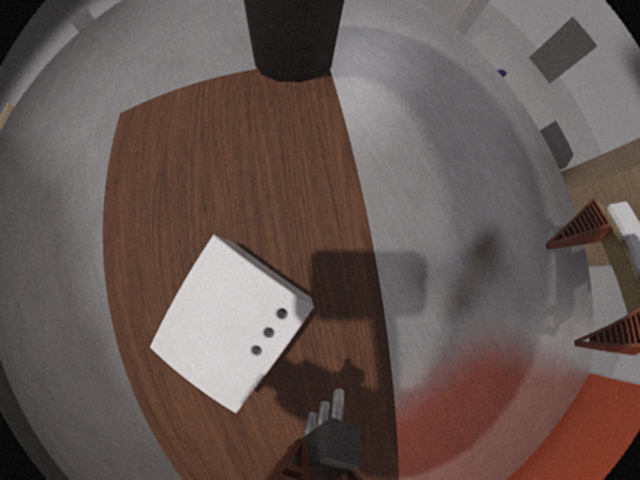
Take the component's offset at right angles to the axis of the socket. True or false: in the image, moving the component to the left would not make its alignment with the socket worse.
True
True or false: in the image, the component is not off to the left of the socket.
True
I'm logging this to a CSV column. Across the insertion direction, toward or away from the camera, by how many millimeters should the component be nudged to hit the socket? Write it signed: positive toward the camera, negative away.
33
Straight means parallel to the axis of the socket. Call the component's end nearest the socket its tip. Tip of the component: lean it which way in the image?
Left
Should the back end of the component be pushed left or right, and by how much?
Right, 10°
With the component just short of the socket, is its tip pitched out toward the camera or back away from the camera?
Out toward the camera
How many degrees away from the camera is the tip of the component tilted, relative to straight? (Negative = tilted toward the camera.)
-18°
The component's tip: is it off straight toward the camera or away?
Toward, by 18°.
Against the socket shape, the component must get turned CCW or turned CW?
CW
